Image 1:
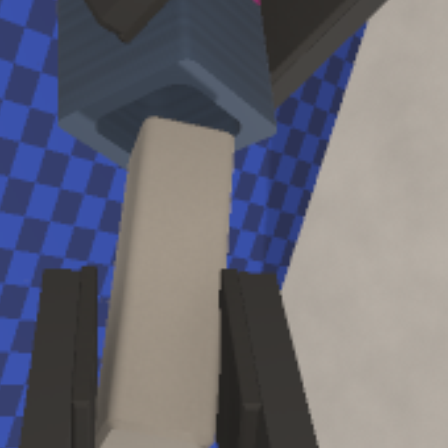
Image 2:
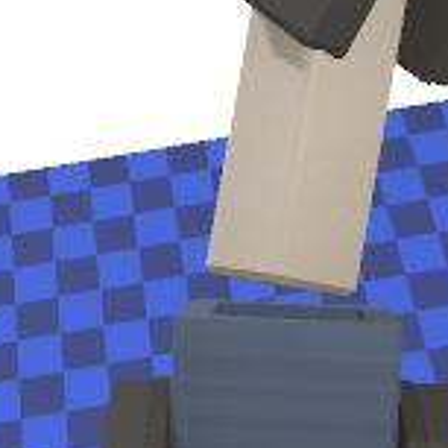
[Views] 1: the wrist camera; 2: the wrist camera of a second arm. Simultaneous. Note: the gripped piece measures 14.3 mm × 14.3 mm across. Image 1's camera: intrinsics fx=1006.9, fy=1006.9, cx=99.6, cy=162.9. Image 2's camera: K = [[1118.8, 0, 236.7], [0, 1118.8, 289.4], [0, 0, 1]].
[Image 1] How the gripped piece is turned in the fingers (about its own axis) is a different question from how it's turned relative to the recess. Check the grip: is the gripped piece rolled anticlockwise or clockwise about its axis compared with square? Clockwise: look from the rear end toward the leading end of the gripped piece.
Clockwise
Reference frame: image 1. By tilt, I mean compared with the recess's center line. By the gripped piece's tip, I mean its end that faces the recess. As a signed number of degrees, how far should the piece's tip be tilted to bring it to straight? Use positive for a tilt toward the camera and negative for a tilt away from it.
+3°
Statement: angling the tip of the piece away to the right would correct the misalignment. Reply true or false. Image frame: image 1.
false
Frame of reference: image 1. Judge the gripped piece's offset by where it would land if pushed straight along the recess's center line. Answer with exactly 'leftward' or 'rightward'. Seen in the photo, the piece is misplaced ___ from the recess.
rightward
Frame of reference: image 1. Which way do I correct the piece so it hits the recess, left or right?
left
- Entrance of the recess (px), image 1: (168, 127)
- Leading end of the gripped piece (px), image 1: (180, 146)
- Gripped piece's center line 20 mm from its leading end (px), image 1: (169, 257)
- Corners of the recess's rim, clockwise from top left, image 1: (84, 124), (183, 77), (251, 130), (155, 171)
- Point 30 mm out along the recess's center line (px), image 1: (181, 302)
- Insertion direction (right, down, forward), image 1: [-0.02, -0.85, 0.52]
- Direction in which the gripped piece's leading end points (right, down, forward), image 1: [0.13, -0.82, 0.56]
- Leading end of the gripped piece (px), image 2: (279, 284)
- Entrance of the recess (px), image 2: (289, 311)
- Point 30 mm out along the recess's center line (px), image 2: (300, 66)
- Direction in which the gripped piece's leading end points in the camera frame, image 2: [-0.17, 0.98, -0.01]
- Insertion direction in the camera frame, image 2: [-0.04, 1.00, 0.07]
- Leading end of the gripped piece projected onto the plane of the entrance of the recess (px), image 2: (277, 311)
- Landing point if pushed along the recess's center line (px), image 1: (179, 128)
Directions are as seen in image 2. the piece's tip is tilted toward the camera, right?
yes
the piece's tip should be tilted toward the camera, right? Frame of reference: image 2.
no
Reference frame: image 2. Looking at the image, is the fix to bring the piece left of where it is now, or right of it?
The fix is to bring it right.
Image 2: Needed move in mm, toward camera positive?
-1.1 mm
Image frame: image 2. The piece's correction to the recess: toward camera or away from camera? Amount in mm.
Away from camera, 1.1 mm.
